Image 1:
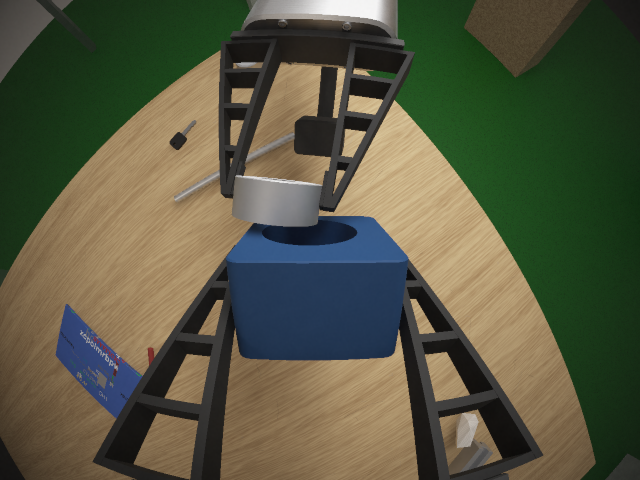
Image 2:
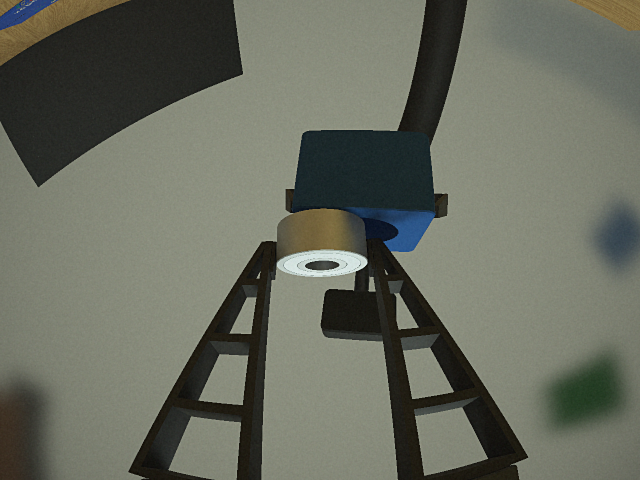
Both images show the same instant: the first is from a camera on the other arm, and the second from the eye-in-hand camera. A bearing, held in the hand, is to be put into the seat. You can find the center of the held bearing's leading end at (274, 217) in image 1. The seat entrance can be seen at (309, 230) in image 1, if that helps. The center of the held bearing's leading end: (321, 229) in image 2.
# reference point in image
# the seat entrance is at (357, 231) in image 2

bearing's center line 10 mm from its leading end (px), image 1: (277, 193)
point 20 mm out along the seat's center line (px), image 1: (309, 178)
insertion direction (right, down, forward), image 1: [-0.01, 0.96, 0.29]
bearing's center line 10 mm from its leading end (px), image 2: (321, 251)
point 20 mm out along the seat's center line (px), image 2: (355, 276)
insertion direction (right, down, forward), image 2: [0.09, -0.96, 0.28]
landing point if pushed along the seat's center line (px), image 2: (321, 222)
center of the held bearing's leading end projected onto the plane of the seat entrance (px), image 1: (274, 224)
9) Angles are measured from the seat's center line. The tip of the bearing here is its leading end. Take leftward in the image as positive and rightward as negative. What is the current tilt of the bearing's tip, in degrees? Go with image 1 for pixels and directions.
8°
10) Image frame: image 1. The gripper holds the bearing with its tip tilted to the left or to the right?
The tip is tilted to the left.
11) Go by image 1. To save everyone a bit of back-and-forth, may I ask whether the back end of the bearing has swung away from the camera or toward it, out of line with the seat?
Away
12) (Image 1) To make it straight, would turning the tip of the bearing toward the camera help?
No
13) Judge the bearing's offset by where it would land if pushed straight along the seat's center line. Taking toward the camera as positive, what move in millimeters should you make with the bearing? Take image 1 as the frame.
11.6 mm
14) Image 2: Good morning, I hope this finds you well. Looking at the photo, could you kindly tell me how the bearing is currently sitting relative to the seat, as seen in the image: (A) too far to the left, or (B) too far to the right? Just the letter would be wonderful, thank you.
A
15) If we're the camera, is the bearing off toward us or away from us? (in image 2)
toward us
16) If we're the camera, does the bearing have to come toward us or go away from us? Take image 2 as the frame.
away from us
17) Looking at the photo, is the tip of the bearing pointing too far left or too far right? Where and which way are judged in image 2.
It's pointing too far left.
